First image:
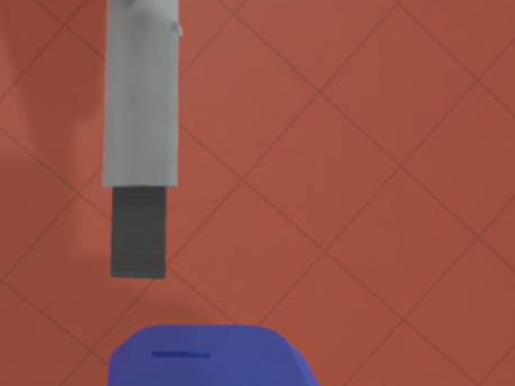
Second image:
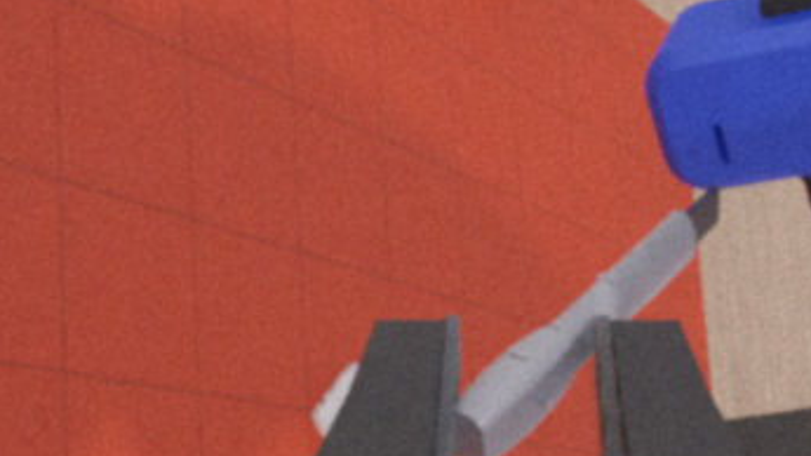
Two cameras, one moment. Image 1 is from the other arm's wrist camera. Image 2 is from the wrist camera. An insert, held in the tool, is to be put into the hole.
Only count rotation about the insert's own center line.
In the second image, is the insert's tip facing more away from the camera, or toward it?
Away
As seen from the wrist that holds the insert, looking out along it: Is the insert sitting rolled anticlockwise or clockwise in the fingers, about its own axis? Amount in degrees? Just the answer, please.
Anticlockwise, 4.3°
